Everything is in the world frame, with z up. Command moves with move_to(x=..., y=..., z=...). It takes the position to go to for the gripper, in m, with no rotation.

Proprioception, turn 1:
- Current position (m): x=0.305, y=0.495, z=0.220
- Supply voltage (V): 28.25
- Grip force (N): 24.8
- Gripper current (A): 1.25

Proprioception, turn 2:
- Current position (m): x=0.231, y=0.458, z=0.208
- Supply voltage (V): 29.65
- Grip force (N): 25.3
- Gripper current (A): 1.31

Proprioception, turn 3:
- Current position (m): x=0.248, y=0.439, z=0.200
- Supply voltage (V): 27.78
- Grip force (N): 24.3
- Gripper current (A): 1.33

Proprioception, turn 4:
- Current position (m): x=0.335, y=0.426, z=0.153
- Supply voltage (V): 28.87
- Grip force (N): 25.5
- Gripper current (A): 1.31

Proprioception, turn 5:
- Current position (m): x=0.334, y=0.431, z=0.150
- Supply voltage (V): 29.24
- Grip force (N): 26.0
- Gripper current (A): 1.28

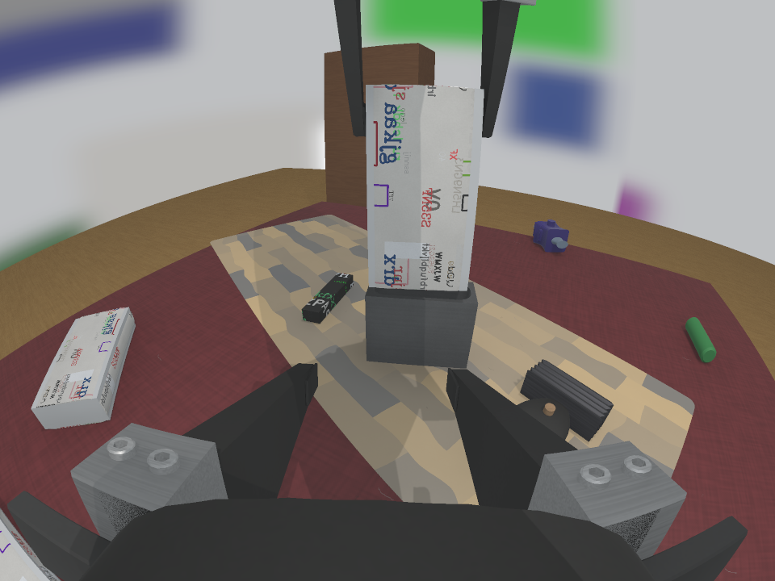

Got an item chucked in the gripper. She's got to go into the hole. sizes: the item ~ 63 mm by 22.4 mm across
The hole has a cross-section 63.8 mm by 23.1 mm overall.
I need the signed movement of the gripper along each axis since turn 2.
x=0.103, y=-0.027, z=-0.058
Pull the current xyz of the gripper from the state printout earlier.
x=0.334, y=0.431, z=0.150
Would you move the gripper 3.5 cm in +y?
move_to(x=0.334, y=0.466, z=0.150)
